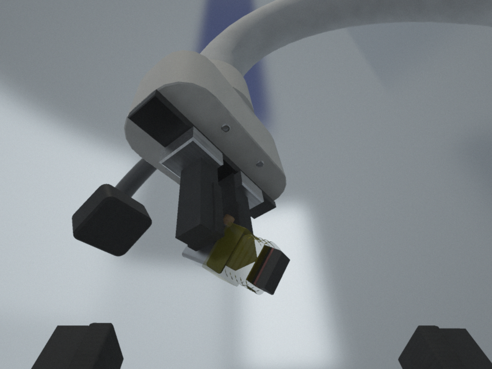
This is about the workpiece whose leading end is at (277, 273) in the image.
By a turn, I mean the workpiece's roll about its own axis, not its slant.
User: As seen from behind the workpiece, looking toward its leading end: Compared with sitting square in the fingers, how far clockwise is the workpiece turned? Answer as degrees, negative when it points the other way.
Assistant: -5
